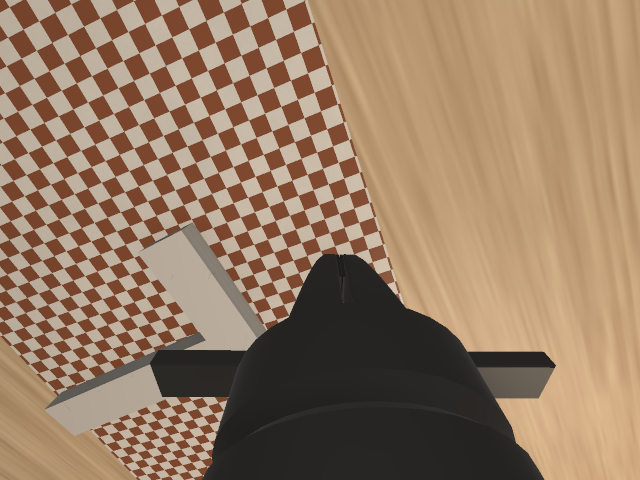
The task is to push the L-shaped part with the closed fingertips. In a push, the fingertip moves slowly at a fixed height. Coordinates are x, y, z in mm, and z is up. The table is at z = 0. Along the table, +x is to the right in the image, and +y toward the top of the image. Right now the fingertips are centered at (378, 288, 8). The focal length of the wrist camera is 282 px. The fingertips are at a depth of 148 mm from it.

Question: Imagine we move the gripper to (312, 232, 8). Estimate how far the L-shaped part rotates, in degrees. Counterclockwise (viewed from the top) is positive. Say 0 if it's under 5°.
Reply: -11

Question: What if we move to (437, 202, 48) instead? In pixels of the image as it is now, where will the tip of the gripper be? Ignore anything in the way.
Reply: (457, 455)

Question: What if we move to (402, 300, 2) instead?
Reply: (384, 241)
